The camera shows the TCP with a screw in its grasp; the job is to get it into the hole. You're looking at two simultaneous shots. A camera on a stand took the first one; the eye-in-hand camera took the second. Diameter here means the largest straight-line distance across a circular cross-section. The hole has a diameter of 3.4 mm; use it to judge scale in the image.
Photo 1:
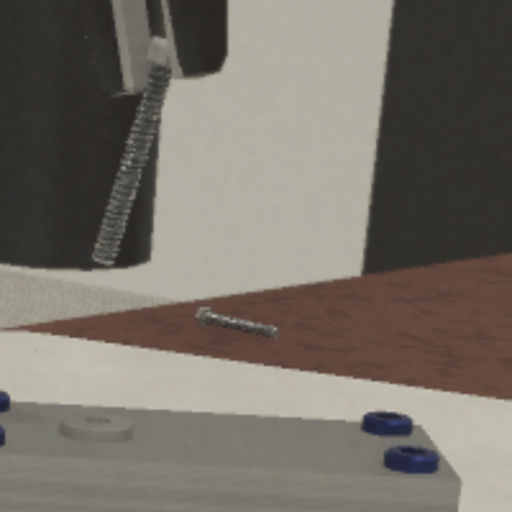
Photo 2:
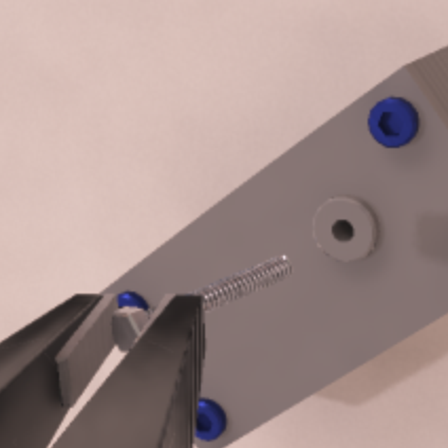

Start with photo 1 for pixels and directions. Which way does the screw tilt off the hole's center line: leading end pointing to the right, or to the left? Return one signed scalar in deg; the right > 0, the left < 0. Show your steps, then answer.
Leading end at [102, 260]
20 mm back along its center line: [151, 102]
If it were straight, that would be at [114, 91]
The difference has a component of 38.4 px to the right
At about 8.31 px/mm, that's 38.4 / 8.31 = 4.6 mm
Its tail end leans asin(4.6 / 20) = 13° that way, so its leading end points to the left
Final answer: -13
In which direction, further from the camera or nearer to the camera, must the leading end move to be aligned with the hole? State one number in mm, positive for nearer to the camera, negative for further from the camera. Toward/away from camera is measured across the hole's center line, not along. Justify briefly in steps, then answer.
Photo 1: leading end at [102, 260], hole at [97, 420]
Photo 2: leading end at [284, 266], hole at [342, 230]
Let g be the gap along the axis, d the offset away from photo 1's camera, and s the offset to the right in photo 1
s ≈ -0.7 mm
In photo 1 it looks 19.7 mm out along the axis: 0.98 g + 0.21 d = 19.7
In photo 2 it looks -1.0 mm across the axis (down is positive): 1.0 d - 0.08 s = -1.0
Solving: g = 20.3 mm, d = -1.1 mm
Final answer: -1.1
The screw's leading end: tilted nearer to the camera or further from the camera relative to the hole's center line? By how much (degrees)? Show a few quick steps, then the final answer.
If it were straight, the screw would be seen about 82° from end-on
It's seen about 73° from end-on
Its tail end leans 82 - 73 = 9° nearer to the camera, so its leading end points further from the camera
Final answer: Further, 9 deg
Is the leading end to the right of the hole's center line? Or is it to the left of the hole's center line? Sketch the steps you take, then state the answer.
Leading end at [102, 260], hole at [97, 420]
Gap along the axis ≈ 20.3 mm
Pushed straight in, it lands at [91, 421]
Its miss has a component of 5.5 px to the left
Scale that way ≈ 7.74 px/mm
Offset = 5.5 / 7.74 = 0.7 mm
Final answer: Left
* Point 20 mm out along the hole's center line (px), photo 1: [108, 262]
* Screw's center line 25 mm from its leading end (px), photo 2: [137, 328]
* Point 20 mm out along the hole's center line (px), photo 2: [285, 275]
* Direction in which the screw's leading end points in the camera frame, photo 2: [0.54, -0.29, 0.79]
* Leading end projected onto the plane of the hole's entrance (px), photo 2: [342, 222]
